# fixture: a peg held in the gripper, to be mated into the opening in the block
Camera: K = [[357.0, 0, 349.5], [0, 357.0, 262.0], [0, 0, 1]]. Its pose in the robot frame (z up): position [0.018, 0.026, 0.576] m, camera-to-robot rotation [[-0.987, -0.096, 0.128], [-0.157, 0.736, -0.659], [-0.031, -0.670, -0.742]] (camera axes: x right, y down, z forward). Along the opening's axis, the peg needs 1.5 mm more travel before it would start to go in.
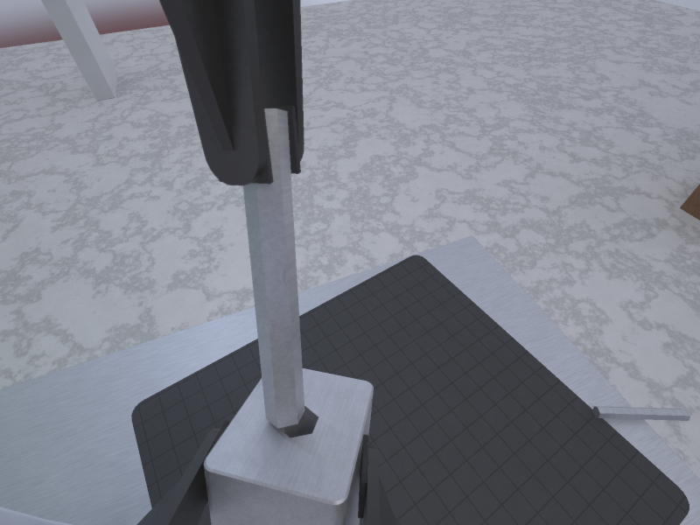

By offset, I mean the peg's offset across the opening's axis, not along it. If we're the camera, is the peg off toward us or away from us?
away from us
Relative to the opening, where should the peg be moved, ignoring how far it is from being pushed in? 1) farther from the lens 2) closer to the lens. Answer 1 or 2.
2
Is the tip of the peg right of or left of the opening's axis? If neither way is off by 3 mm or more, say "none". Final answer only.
left
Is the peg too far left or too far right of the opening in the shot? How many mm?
Left, 3.9 mm
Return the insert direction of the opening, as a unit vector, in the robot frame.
[0.02, 0.45, -0.89]
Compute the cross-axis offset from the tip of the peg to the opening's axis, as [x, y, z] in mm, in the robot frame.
[-4.1, 0.3, 0.1]
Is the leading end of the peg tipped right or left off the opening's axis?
right
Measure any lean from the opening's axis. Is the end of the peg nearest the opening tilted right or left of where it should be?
right
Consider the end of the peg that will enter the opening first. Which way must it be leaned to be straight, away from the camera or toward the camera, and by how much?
Away from the camera, 5.0°
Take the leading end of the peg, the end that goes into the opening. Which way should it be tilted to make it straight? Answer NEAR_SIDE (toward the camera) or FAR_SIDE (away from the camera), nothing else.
FAR_SIDE
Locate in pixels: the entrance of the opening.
[298, 421]
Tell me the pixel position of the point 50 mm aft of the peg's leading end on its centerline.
[273, 263]
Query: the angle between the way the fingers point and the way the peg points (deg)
6.6°
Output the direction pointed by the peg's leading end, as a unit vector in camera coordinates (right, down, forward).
[0.01, 0.96, 0.29]
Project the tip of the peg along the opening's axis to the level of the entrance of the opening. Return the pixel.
[285, 418]
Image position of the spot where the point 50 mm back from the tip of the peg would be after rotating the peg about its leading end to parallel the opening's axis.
[284, 269]
